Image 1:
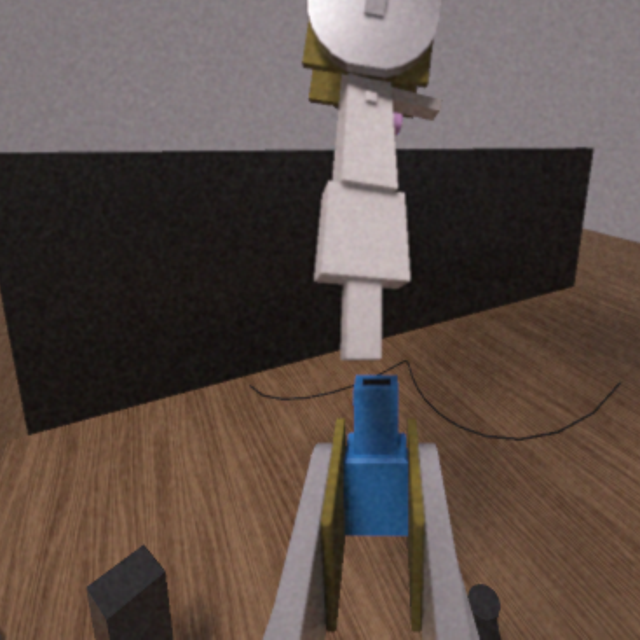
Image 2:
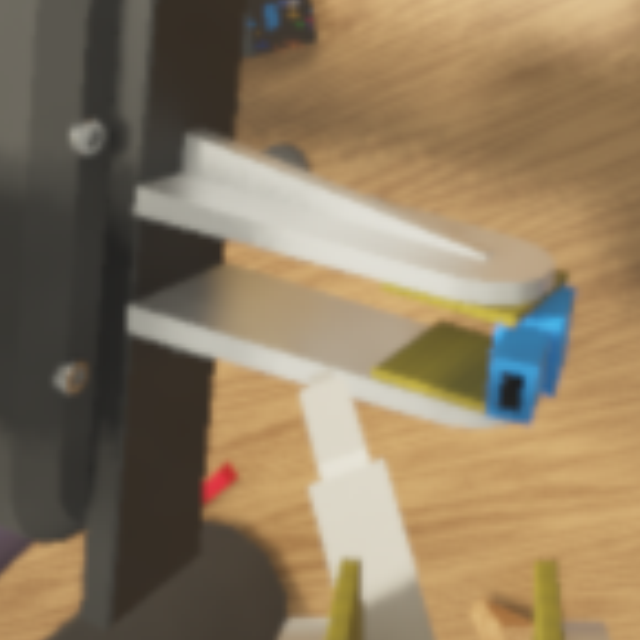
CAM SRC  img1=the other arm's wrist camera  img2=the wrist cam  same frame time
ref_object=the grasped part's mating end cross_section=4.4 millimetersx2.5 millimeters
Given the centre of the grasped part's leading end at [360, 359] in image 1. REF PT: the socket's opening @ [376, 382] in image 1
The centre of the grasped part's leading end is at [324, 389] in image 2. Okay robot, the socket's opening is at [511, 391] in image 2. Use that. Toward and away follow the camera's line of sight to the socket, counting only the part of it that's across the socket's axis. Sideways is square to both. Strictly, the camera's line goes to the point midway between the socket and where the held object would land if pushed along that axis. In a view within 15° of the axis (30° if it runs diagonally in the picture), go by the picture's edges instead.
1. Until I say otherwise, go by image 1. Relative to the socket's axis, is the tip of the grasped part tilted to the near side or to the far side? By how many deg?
Near side, 27°

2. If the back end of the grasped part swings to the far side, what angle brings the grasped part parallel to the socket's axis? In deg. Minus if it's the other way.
-27

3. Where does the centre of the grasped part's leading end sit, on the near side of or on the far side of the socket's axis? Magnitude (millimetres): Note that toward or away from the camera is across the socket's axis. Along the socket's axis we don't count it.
Near side, 18.5 mm

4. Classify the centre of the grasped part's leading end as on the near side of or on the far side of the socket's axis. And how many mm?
Near side, 18.5 mm

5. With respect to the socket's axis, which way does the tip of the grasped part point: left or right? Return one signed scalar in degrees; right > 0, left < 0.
-1

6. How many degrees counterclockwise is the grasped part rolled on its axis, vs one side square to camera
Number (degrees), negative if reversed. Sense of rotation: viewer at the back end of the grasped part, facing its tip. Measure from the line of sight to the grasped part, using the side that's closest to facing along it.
17

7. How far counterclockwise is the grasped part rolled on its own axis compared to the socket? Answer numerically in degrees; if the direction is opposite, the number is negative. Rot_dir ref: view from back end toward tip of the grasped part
20

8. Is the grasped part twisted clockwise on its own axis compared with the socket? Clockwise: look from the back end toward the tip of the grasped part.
No

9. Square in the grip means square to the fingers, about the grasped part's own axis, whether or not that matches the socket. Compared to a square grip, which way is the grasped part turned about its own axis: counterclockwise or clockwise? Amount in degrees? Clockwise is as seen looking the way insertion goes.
Counterclockwise, 14°

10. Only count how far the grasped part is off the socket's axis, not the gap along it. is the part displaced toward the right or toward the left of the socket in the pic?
toward the left

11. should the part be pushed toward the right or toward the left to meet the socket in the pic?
toward the right
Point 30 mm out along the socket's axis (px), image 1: [376, 203]
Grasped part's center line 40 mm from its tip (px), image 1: [364, 97]
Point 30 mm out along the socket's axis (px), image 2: [452, 541]
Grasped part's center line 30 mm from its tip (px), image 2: [371, 564]
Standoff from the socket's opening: 11.2 mm
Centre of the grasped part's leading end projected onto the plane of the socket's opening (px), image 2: [356, 348]
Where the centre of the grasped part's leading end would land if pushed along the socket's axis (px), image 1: [361, 447]
